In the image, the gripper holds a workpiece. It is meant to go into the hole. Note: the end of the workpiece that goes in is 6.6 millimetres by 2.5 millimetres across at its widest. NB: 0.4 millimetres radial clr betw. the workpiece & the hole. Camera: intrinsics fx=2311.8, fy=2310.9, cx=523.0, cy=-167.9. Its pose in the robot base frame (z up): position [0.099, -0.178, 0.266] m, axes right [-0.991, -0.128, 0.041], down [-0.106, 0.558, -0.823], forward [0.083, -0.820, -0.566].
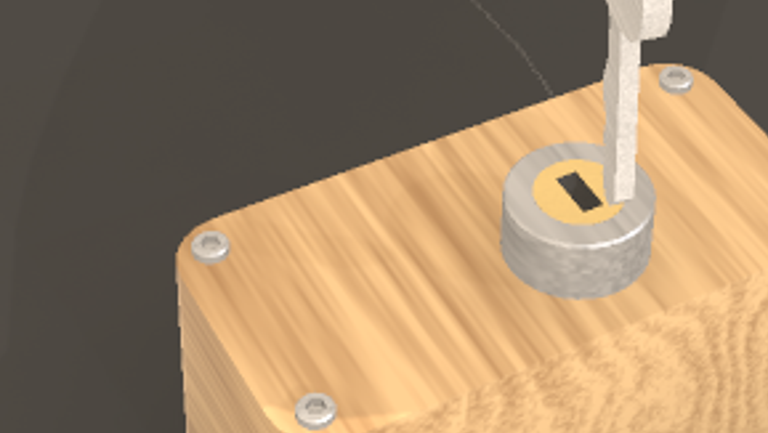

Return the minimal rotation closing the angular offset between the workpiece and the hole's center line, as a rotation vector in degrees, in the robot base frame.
[2, -2, 0]
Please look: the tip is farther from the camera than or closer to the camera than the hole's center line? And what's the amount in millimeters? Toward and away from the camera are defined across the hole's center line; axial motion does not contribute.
9 mm closer
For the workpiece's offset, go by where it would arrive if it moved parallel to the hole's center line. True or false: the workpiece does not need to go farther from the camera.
False
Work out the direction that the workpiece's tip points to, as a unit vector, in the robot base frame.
[-0.03, -0.03, -1.00]
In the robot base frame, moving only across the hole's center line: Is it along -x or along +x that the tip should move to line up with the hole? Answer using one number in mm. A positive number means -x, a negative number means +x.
-5
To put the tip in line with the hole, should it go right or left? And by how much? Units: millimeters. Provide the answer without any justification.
5 mm left
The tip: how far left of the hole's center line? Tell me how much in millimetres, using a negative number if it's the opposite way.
-5
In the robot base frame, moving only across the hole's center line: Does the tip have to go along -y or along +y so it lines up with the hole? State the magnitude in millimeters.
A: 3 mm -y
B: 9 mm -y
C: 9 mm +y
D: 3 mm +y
B
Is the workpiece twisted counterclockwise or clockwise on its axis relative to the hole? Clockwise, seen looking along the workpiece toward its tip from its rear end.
clockwise
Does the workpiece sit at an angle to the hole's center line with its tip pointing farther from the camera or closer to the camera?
farther
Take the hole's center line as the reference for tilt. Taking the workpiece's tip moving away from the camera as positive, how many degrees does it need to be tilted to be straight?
-1.6°
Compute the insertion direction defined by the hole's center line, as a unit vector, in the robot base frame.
[0.00, 0.00, -1.00]
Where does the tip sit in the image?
(616, 198)
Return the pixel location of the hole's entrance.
(579, 191)
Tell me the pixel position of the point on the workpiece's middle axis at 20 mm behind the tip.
(620, 83)
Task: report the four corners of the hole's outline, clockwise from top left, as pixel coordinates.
(555, 179), (575, 171), (604, 204), (583, 212)
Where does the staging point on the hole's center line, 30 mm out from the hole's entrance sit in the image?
(592, 18)
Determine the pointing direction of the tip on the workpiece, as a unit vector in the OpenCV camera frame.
[0.00, 0.81, 0.59]
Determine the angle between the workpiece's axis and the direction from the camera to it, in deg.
45.1
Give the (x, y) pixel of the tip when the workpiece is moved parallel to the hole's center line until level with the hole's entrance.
(612, 244)
